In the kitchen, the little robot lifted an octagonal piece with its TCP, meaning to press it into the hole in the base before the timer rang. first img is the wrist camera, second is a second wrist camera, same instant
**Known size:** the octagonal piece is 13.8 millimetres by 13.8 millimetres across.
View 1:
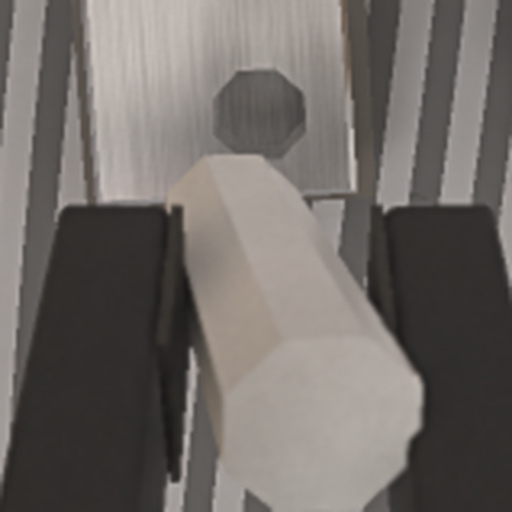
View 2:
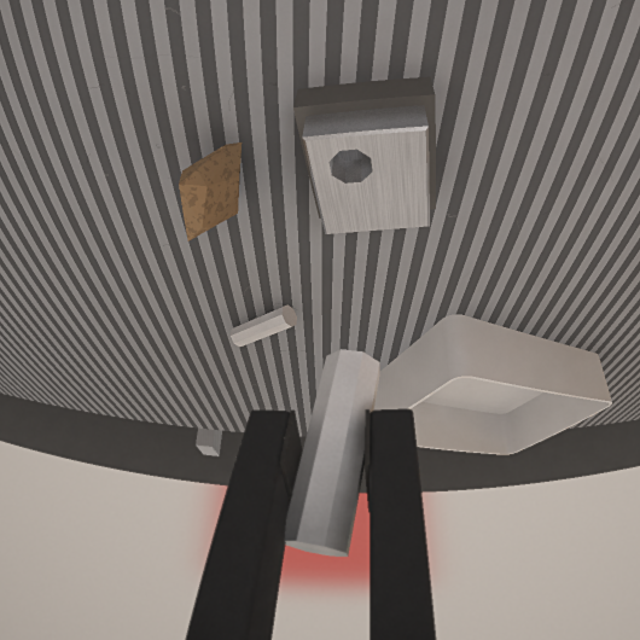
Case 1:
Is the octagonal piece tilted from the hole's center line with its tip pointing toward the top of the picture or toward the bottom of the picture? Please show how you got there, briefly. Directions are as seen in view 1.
Tip at (231, 217)
30 mm back along its center line: (278, 326)
If it were straight, that would be at (218, 299)
The difference has a component of 27.7 px toward the bottom of the picture
At about 11.41 px/mm, that's 27.7 / 11.41 = 2.4 mm
Its rear end leans asin(2.4 / 30) = 5° that way, so its tip points toward the top of the picture
So: up

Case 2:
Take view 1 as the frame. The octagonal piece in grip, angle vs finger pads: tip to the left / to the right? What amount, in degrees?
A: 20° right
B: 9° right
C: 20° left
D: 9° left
D

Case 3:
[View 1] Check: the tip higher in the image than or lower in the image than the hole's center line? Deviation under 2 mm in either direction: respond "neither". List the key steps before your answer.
Tip at (231, 217), hole at (259, 115)
Gap along the axis ≈ 81.4 mm
Pushed straight in, it lands at (249, 108)
Its miss has a component of 6.4 px toward the top of the picture
Scale that way ≈ 5.77 px/mm
Offset = 6.4 / 5.77 = 1.1 mm
So: neither

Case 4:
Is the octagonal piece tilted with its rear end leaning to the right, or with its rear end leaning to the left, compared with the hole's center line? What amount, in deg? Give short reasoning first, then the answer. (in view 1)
Tip at (231, 217)
30 mm back along its center line: (278, 326)
If it were straight, that would be at (218, 299)
The difference has a component of 60.0 px to the right
At about 12.14 px/mm, that's 60.0 / 12.14 = 4.9 mm
Its rear end leans asin(4.9 / 30) = 9° that way, so its tip points to the left
So: right, 9°
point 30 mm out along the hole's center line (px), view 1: (256, 145)
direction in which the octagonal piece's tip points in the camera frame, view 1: [-0.16, -0.10, 0.98]
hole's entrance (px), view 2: (350, 166)
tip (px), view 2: (353, 365)
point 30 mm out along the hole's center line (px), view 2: (349, 222)
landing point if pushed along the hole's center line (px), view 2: (355, 168)

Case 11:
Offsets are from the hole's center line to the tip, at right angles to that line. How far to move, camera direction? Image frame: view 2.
1.0 mm toward the camera.
